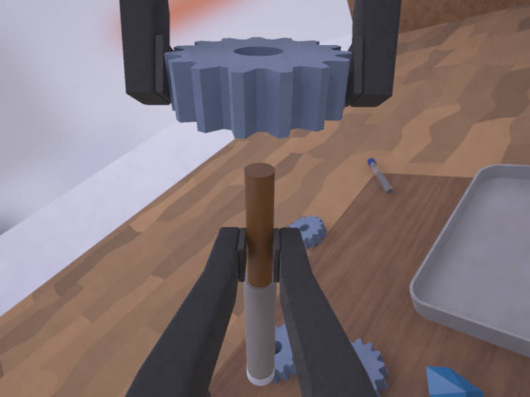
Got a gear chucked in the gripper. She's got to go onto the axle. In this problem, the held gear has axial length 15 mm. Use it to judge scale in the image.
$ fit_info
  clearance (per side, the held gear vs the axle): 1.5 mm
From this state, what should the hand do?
Shift the gear 5.5 mm away from the camera. Then push it straight on.
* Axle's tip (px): [259, 169]
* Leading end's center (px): [259, 105]
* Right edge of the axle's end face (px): [274, 169]
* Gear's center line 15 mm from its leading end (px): [258, 52]
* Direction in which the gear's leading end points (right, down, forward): [0.00, 0.84, 0.55]
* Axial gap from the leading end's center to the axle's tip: 25.1 mm
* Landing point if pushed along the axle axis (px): [259, 177]
